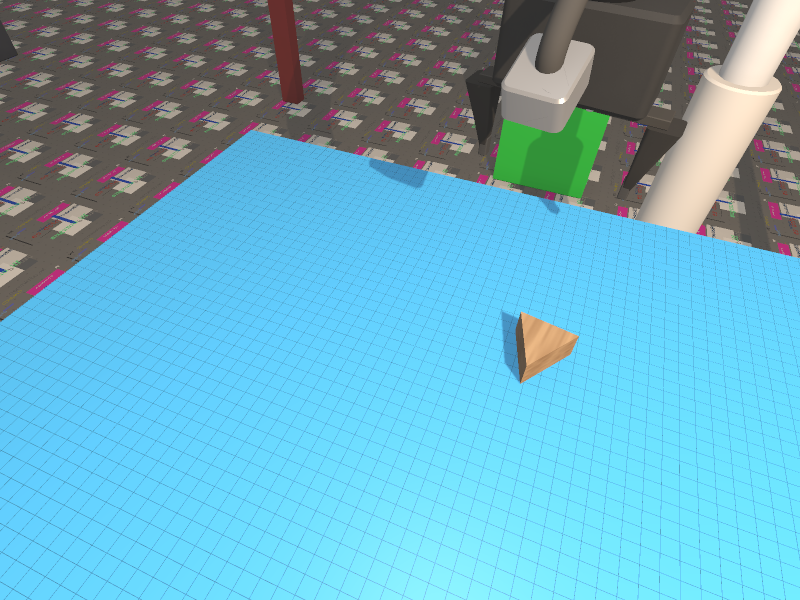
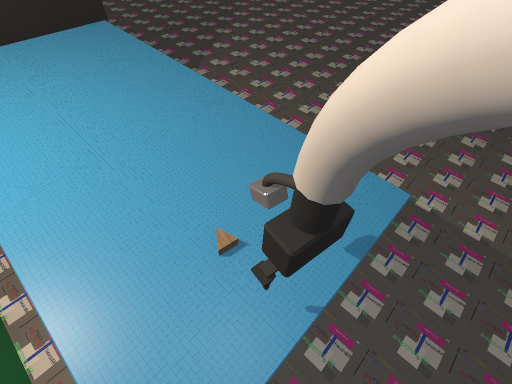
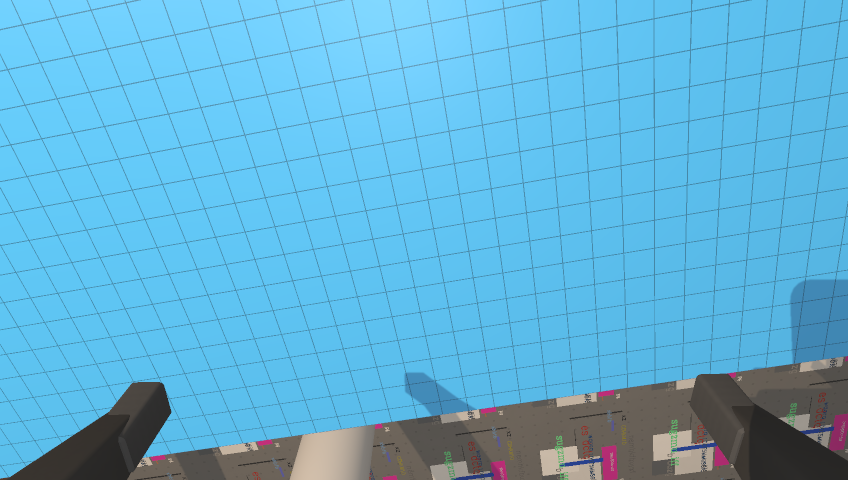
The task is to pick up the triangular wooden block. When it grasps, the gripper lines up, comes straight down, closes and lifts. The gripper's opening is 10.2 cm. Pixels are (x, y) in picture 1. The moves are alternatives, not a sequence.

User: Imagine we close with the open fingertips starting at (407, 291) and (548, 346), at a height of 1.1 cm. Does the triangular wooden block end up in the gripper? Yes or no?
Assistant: No

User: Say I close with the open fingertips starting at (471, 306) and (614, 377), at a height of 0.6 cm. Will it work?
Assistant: Yes

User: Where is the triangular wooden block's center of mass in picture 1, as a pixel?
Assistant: (538, 346)

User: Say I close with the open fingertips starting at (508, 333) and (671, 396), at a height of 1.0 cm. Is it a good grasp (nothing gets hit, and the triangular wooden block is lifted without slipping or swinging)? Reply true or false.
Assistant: true

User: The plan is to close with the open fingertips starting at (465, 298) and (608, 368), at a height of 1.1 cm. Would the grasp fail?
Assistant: No

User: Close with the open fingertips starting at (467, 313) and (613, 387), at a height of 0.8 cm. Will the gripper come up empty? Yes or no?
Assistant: No

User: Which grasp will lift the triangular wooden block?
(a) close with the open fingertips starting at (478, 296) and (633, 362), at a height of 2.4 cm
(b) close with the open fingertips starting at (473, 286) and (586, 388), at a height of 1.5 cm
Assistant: (b)
